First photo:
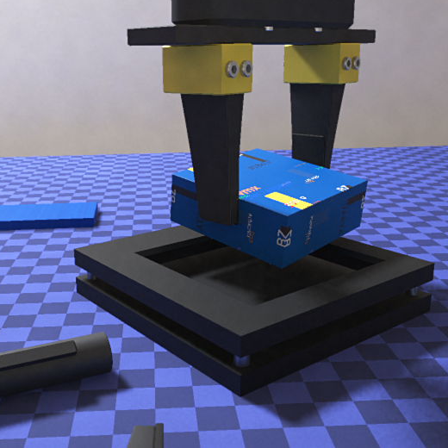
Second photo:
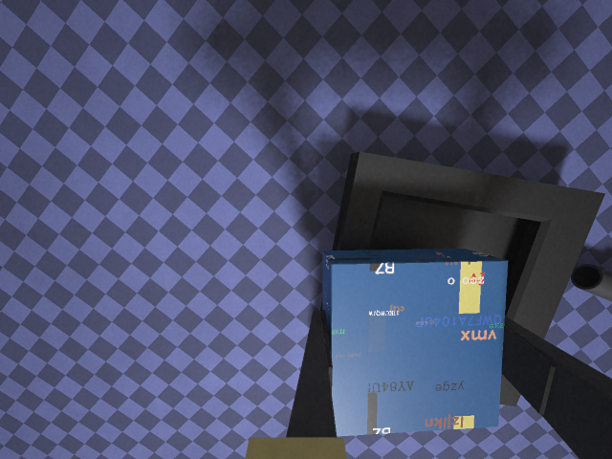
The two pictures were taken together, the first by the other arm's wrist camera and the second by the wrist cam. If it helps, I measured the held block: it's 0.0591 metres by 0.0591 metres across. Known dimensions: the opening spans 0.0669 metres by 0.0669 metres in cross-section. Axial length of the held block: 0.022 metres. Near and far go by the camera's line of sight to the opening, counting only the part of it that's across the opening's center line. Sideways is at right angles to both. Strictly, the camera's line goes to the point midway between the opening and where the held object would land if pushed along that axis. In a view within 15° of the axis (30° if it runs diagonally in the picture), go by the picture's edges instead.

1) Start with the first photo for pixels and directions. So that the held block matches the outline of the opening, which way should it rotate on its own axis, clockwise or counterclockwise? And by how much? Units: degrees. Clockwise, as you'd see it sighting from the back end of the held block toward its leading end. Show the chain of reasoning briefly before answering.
Across its leading end, its midline runs from (214, 204) to (323, 246)
Matched to the opening, that would run from (221, 201) to (316, 249)
So it's rolled about 9° counterclockwise
So: clockwise, 9°
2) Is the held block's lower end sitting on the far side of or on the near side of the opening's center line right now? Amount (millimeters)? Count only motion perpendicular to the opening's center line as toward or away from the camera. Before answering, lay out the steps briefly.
The first photo: leading end at (265, 223), opening at (255, 256)
The second photo: leading end at (393, 319), opening at (443, 285)
Let g be the gap along the axis, d the offset away from the first photo's camera, and s the offset to the right in the first photo
s ≈ 3.7 mm
In the first photo it looks 14.4 mm out along the axis: 0.95 g + 0.32 d = 14.4
In the second photo it looks 24.3 mm across the axis (down is positive): 0.97 d - 0.22 s = 24.3
Solving: g = 6.4 mm, d = 25.9 mm
So: far side, 25.9 mm
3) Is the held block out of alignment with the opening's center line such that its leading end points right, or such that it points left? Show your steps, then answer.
Leading end at (265, 223)
20 mm back along its center line: (269, 180)
If it were straight, that would be at (266, 179)
The difference has a component of 3.7 px right
At about 2.36 px/mm, that's 3.7 / 2.36 = 1.6 mm
Its back end leans asin(1.6 / 20) = 5° that way, so its leading end points left
So: left
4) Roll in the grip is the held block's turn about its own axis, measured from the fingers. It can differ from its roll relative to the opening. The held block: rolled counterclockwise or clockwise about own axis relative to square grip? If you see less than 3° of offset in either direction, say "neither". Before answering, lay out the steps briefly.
Across its leading end, its midline runs from (214, 204) to (323, 246)
Square in the fingers, that would run from (214, 204) to (323, 246)
So it's rolled about 0°
So: neither
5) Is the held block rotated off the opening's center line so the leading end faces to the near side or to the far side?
far side
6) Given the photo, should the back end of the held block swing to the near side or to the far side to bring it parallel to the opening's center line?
far side
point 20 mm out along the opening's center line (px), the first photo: (256, 208)
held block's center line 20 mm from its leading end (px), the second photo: (416, 346)
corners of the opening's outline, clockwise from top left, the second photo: (385, 196), (545, 222), (493, 361), (351, 341)
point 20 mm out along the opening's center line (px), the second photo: (472, 311)
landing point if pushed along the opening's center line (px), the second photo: (388, 310)
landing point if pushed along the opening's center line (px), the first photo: (265, 237)
